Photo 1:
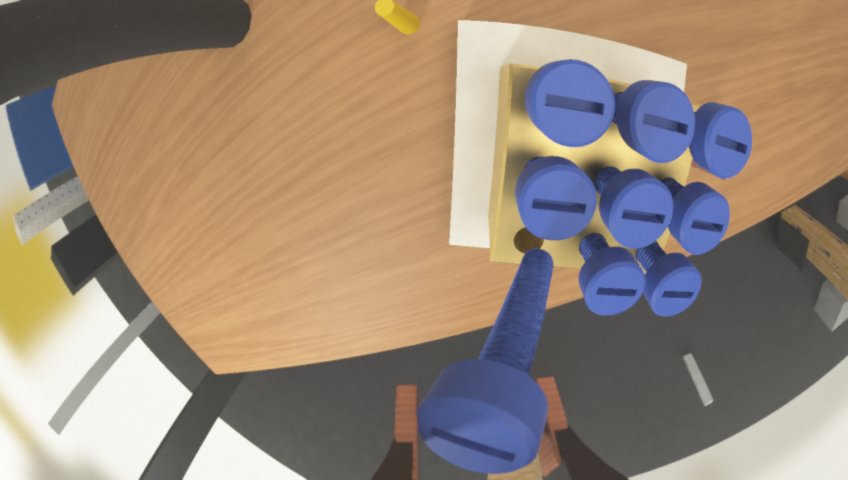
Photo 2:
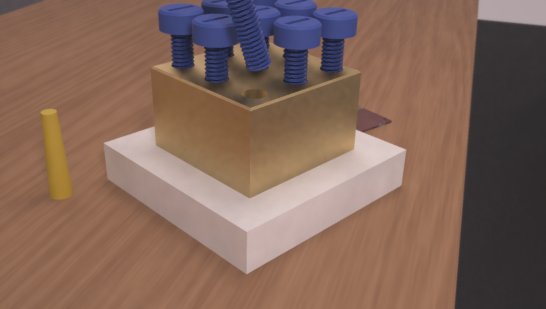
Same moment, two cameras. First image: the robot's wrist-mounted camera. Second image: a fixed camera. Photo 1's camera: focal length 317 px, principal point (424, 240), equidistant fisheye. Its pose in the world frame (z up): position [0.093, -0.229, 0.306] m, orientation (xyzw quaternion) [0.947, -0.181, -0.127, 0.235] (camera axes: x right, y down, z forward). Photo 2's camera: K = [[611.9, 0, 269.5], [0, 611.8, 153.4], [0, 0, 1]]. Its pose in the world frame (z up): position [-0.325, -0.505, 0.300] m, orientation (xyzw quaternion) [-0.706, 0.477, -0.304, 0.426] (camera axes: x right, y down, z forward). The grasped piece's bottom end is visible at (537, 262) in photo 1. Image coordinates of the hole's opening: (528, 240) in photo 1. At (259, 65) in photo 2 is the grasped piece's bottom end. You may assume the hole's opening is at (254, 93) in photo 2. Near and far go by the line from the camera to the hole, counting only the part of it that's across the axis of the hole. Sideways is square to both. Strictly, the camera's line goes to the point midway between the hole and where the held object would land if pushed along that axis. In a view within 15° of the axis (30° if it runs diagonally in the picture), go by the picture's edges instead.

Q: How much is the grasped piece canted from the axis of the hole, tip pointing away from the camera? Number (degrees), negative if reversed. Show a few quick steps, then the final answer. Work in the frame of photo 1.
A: Tip at (537, 262)
50 mm back along its center line: (523, 308)
If it were straight, that would be at (551, 321)
The difference has a component of 15.7 px nearer to the camera
At about 1.53 px/mm, that's 15.7 / 1.53 = 10.3 mm
Its tail end leans asin(10.3 / 50) = 12° that way, so its tip points further from the camera
So: 12
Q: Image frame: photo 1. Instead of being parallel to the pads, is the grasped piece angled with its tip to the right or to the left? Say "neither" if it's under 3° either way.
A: right
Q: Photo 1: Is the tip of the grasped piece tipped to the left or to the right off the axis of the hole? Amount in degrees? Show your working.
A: Tip at (537, 262)
50 mm back along its center line: (523, 308)
If it were straight, that would be at (551, 321)
The difference has a component of 24.1 px to the left
At about 2.13 px/mm, that's 24.1 / 2.13 = 11.3 mm
Its tail end leans asin(11.3 / 50) = 13° that way, so its tip points to the right
So: 13° right
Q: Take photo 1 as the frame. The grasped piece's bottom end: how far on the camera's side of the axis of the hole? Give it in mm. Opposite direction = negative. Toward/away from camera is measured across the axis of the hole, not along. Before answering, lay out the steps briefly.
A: Photo 1: tip at (537, 262), hole at (528, 240)
Photo 2: tip at (259, 65), hole at (254, 93)
Let g be the gap along the axis, d the offset away from photo 1's camera, and s the offset to the right in photo 1
s ≈ 1.8 mm
In photo 1 it looks 14.3 mm out along the axis: 0.51 g + 0.86 d - 0.01 s = 14.3
In photo 2 it looks 22.0 mm out along the axis: 0.93 g - 0.14 d + 0.33 s = 22.0
Solving: g = 23.4 mm, d = 2.8 mm
So: -2.8
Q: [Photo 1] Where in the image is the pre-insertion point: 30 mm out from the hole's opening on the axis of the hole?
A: (535, 266)
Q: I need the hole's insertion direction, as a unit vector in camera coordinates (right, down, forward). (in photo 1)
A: [0.16, -0.49, 0.86]
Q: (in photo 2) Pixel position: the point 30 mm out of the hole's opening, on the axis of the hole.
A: (255, 56)
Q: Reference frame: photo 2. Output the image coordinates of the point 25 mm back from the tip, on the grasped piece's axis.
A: (250, 35)
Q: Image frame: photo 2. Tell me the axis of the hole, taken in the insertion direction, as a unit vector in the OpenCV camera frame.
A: [-0.02, 0.89, 0.45]
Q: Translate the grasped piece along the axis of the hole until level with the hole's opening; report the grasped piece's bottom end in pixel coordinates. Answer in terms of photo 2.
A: (258, 93)
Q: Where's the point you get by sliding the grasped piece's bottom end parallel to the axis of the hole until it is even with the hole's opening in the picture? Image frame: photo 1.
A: (532, 243)
